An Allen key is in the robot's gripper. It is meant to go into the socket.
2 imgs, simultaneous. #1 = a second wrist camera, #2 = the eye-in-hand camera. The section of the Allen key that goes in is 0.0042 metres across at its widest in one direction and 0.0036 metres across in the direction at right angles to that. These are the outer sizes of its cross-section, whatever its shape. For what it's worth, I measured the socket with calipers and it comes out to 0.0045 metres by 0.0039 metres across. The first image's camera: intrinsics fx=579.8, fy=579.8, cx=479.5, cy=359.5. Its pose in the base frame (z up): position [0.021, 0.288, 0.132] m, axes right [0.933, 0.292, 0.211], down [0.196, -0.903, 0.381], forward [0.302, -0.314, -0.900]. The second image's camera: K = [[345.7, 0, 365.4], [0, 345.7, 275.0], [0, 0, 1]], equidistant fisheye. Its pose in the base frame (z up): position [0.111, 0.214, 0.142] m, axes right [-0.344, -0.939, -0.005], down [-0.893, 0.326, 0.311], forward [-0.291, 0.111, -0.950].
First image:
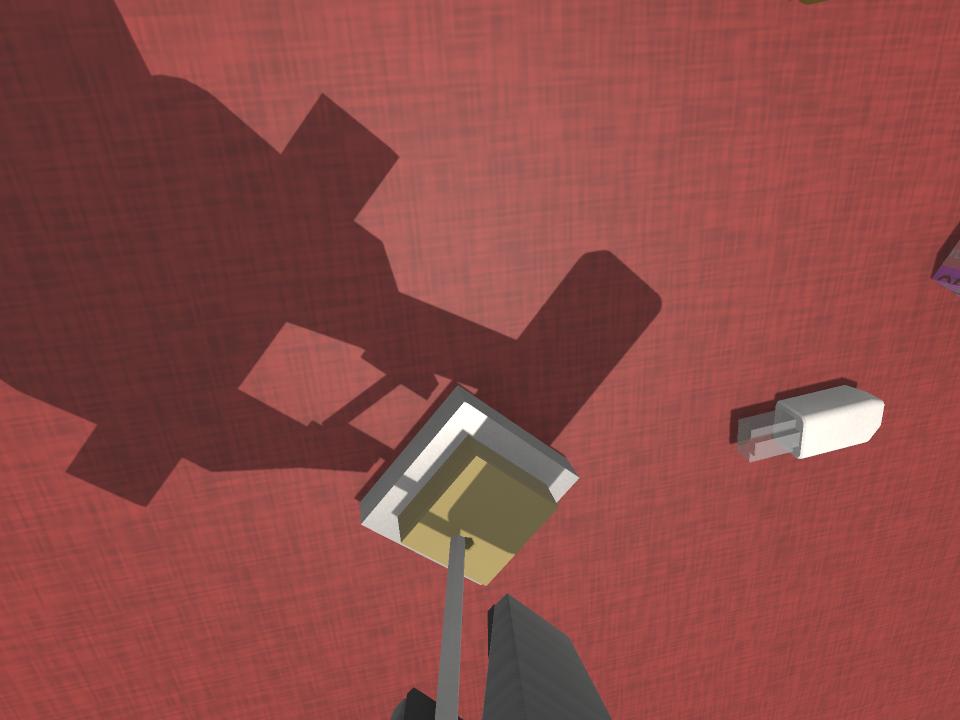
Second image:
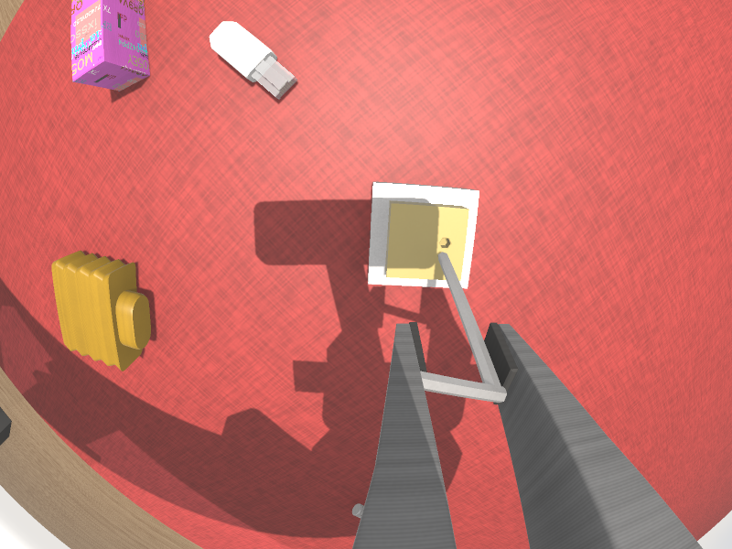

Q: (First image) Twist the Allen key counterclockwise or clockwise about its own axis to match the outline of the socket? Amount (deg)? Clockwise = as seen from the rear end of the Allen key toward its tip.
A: 17° counterclockwise
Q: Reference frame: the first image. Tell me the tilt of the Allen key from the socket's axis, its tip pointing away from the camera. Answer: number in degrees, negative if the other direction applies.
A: 10
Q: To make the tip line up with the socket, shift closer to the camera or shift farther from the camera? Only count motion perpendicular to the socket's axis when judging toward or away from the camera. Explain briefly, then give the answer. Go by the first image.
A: The first image: tip at [457, 540], socket at [466, 544]
The second image: tip at [442, 256], socket at [445, 243]
Let g be the gap along the axis, d the offset away from the first image's camera, and s the offset to the right in the first image
s ≈ -1.8 mm
In the first image it looks -1.4 mm out along the axis: 0.66 g + 0.75 d + 0.01 s = -1.4
In the second image it looks -4.2 mm across the axis (right is positive): 1.0 d - 0.05 s = -4.2
Solving: g = 2.8 mm, d = -4.3 mm
So: farther
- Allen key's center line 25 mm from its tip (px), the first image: [453, 607]
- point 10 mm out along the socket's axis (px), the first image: [473, 571]
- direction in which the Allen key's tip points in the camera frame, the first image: [0.00, -0.26, 0.96]
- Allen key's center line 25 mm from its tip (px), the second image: [457, 293]
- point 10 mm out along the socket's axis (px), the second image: [451, 249]
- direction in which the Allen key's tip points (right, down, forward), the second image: [-0.02, -0.54, 0.84]
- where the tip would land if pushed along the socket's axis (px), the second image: [441, 254]
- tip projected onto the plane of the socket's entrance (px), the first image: [456, 533]
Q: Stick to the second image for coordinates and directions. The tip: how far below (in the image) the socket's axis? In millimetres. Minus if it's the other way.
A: 4.4
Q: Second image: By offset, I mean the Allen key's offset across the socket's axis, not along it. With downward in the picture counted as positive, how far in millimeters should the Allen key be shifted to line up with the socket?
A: -4.4 mm
